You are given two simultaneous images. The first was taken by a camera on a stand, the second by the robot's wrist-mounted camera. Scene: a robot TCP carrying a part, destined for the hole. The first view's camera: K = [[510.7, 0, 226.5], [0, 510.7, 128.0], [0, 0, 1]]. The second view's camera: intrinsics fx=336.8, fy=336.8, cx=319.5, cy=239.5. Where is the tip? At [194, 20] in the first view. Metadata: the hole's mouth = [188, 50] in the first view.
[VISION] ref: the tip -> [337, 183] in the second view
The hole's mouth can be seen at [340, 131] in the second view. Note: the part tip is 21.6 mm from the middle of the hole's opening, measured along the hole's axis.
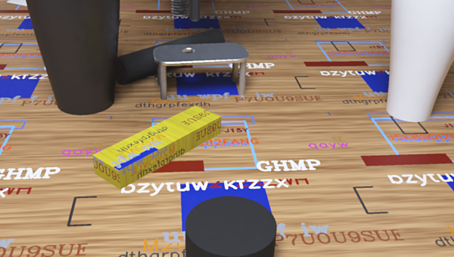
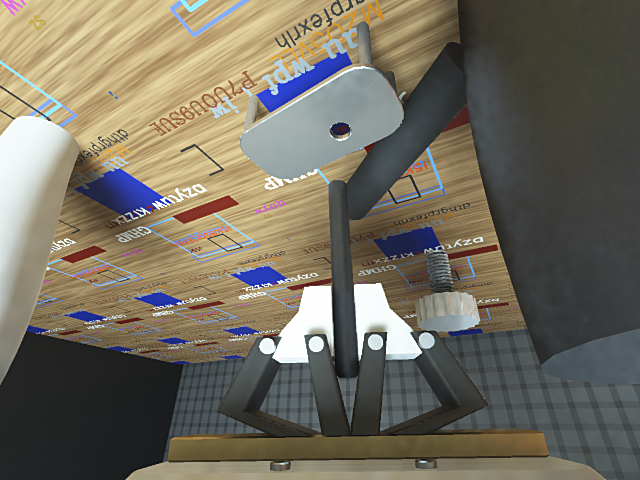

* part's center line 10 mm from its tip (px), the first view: [194, 7]
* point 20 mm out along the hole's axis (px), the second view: [341, 166]
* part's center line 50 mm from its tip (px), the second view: [343, 299]
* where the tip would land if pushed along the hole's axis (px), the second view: [336, 146]
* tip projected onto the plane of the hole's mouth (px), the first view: [194, 47]
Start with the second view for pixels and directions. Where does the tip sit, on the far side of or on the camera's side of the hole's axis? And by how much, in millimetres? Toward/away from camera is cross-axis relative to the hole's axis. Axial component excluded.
far side, 8.4 mm
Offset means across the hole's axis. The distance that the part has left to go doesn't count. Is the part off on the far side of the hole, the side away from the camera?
Yes
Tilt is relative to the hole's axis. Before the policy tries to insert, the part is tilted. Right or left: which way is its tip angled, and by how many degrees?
Left, 2 degrees
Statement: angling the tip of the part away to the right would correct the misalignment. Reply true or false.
true
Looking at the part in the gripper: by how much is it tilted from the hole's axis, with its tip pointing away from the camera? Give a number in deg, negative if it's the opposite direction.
-4
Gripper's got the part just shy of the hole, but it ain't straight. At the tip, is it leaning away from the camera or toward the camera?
Toward
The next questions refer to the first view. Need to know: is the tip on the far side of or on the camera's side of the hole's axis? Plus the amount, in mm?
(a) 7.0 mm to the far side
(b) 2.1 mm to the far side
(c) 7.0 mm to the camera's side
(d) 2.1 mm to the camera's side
a
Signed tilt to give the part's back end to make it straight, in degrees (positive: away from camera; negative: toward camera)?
-4°
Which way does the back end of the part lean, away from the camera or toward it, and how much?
Away from the camera, 4 degrees.
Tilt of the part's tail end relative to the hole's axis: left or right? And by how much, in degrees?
0 degrees
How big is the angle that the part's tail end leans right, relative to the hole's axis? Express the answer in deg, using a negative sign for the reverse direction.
0
